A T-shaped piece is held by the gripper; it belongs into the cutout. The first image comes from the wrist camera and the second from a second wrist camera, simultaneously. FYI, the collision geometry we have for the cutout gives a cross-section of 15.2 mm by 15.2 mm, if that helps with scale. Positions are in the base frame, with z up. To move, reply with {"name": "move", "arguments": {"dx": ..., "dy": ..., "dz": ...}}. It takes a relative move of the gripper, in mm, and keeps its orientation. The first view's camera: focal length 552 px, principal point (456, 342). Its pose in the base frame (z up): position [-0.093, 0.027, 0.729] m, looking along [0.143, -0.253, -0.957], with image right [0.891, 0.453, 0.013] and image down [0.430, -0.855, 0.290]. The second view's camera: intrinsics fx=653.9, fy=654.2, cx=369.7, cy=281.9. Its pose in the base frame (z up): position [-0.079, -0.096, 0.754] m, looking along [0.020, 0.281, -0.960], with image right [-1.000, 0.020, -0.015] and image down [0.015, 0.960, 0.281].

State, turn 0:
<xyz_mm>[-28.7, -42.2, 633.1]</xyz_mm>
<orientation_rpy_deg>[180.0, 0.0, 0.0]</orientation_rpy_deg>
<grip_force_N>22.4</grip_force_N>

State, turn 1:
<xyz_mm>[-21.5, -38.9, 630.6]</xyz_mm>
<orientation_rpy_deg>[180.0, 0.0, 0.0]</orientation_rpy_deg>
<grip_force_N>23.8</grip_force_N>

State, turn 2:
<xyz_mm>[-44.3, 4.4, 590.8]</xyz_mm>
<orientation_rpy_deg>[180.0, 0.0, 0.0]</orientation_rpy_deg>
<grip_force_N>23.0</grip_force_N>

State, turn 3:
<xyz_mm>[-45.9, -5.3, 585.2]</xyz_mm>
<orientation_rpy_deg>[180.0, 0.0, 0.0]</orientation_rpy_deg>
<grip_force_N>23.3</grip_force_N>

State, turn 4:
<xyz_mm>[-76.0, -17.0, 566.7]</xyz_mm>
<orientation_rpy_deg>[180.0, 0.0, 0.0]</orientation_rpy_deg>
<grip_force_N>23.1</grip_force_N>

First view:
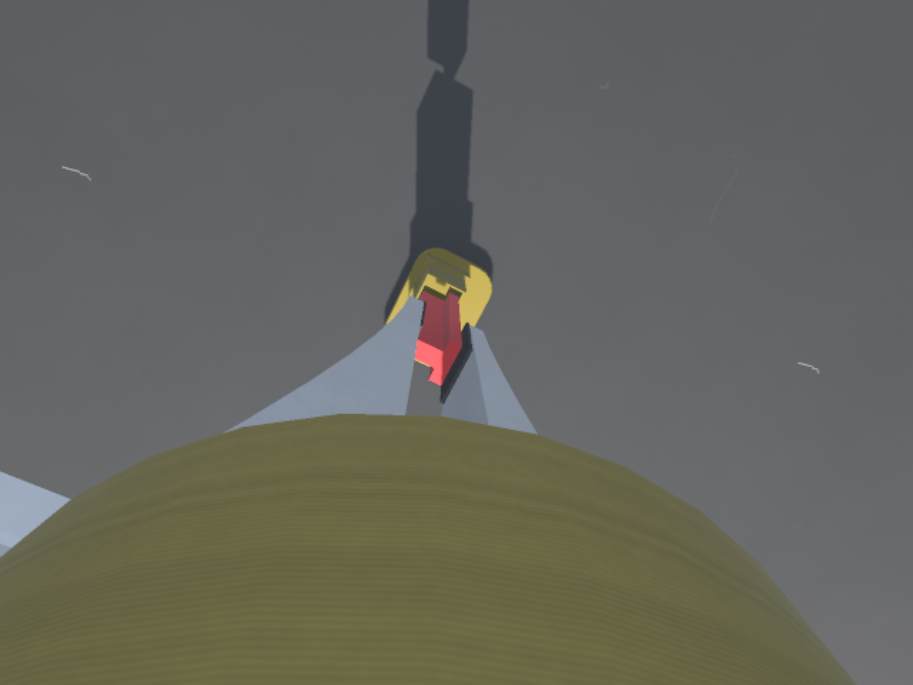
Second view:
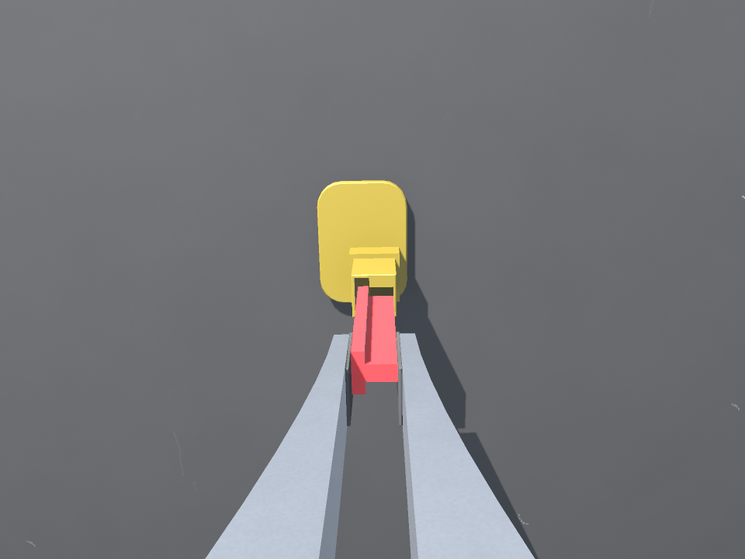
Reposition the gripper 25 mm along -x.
{"name": "move", "arguments": {"dx": -25.0, "dy": 0.0, "dz": 0.0}}
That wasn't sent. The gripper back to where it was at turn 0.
{"name": "move", "arguments": {"dx": 47.3, "dy": -25.2, "dz": 66.4}}
